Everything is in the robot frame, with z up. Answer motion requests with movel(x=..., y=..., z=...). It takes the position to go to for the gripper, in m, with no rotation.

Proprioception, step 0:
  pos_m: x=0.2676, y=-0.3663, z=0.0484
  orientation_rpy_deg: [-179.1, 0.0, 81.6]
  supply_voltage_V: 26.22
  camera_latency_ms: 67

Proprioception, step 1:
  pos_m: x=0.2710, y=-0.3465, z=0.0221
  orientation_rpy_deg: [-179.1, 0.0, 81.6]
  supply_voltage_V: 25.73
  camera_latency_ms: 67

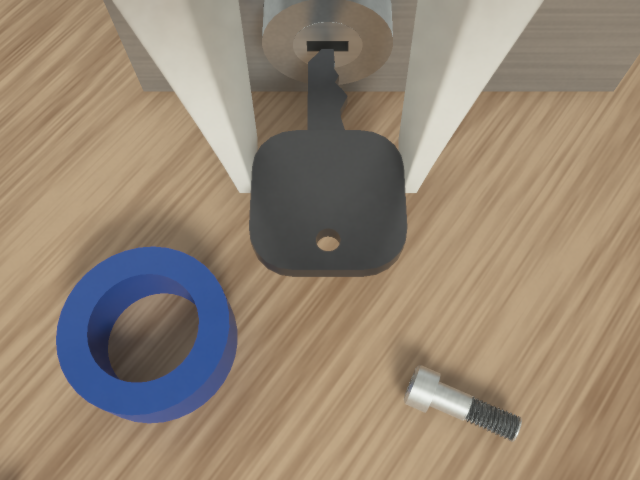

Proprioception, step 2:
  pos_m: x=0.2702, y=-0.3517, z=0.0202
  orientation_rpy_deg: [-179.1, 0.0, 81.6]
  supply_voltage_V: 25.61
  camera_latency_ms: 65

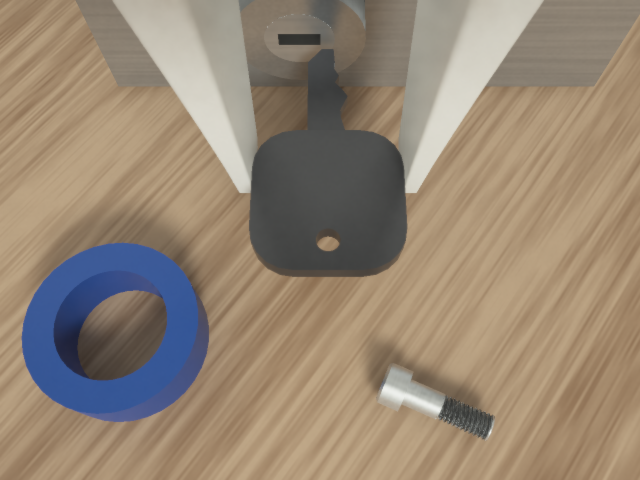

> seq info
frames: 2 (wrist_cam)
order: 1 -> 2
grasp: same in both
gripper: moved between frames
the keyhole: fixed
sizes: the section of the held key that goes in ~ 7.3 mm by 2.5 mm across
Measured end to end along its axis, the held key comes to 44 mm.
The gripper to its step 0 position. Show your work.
Now at x=0.2702, y=-0.3517, z=0.0202
Move by x=-0.0026, y=-0.0146, z=0.0282
x: 0.2702 - 0.0026 = 0.2676
y: -0.3517 - 0.0146 = -0.3663
z: 0.0202 + 0.0282 = 0.0484
Answer: movel(x=0.2676, y=-0.3663, z=0.0484)
